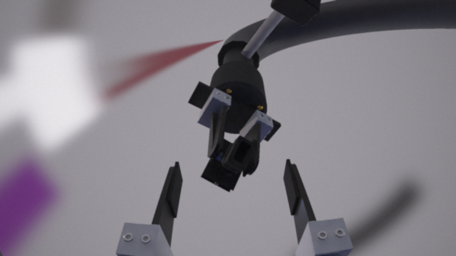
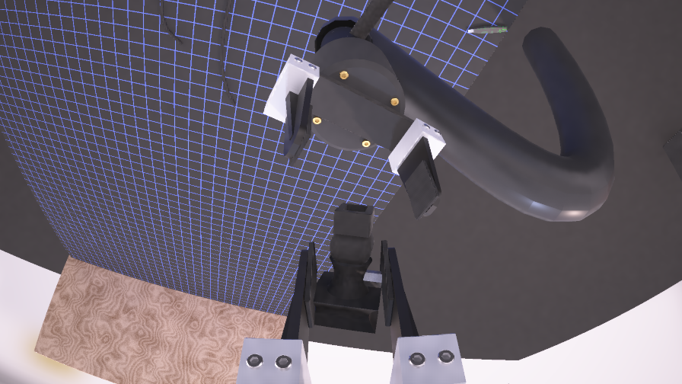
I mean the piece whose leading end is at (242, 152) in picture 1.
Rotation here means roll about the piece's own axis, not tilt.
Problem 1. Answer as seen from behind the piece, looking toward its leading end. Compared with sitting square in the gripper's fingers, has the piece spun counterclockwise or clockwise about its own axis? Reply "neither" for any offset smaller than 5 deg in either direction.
Counterclockwise
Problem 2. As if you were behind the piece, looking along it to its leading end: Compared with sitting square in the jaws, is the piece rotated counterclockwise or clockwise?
Counterclockwise
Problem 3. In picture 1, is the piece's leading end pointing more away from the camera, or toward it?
Toward
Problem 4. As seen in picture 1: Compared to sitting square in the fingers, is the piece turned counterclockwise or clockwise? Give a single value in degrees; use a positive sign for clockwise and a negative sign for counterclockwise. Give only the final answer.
8.1
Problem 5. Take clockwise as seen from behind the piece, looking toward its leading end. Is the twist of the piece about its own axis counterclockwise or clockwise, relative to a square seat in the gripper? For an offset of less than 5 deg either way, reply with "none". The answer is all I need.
Counterclockwise
